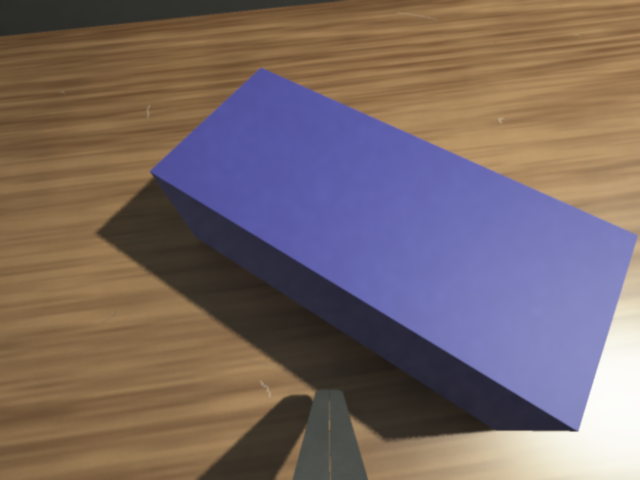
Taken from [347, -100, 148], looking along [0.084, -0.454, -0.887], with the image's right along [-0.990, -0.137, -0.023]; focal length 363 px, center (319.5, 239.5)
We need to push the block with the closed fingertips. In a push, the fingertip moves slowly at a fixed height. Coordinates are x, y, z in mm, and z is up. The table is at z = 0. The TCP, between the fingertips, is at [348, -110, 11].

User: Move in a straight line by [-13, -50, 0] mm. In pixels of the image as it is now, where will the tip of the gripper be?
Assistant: [375, 268]

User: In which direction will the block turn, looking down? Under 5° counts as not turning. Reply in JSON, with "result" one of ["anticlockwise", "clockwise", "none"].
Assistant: {"result": "anticlockwise"}
